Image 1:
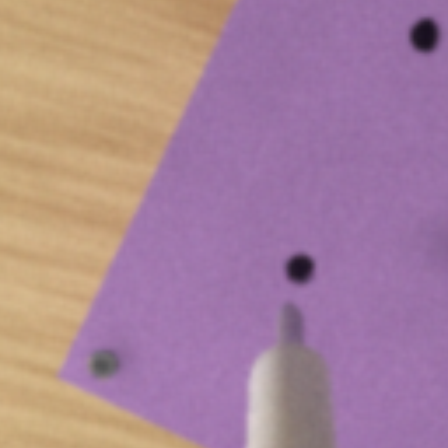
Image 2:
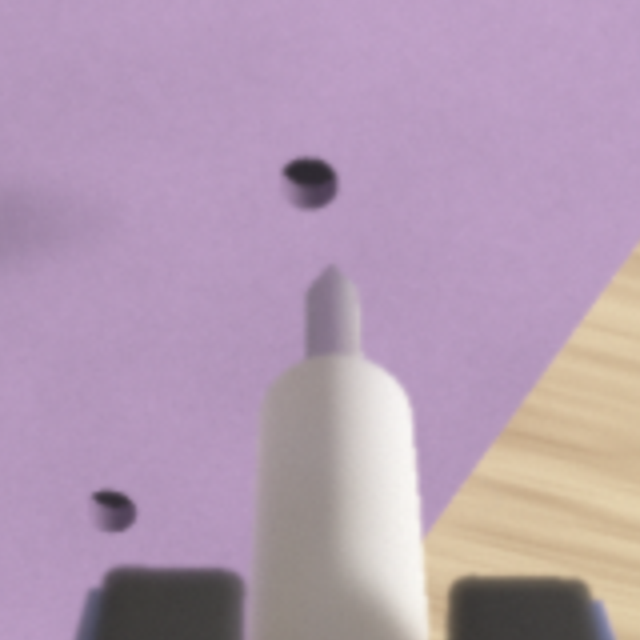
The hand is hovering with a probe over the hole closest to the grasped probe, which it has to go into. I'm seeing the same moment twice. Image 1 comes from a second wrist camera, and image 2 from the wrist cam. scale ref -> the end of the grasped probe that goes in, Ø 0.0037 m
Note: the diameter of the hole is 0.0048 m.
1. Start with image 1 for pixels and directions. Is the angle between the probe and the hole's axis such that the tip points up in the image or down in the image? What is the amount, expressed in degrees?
Up, 8°

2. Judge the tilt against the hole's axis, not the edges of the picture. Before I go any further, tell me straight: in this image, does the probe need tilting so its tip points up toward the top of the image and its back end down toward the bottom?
No

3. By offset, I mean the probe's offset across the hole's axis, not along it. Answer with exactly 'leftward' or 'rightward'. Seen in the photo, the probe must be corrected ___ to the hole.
rightward

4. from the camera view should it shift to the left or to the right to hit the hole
to the right

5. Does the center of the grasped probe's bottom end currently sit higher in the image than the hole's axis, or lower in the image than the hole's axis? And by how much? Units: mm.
Lower, 1.4 mm

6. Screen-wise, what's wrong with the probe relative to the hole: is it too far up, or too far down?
It's too far down on the screen.
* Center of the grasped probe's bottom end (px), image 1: (289, 302)
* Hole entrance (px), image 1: (300, 269)
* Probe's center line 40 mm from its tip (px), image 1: (292, 447)
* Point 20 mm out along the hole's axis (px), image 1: (306, 303)
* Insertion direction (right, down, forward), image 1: [-0.02, -0.36, 0.93]
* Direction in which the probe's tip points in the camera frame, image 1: [0.00, -0.49, 0.87]
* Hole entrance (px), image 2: (308, 183)
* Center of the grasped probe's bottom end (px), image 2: (331, 266)
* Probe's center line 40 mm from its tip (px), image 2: (336, 557)
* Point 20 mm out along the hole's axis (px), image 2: (302, 328)
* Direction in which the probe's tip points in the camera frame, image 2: [0.00, -0.49, 0.87]
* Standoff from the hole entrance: 14.1 mm
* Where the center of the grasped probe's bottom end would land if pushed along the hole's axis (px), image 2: (334, 168)
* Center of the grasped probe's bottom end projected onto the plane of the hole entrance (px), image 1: (287, 278)

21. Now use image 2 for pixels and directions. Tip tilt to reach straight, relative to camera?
8° toward the camera.

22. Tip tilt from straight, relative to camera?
8° away from the camera.

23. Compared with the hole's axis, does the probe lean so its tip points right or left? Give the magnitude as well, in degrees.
Left, 1°
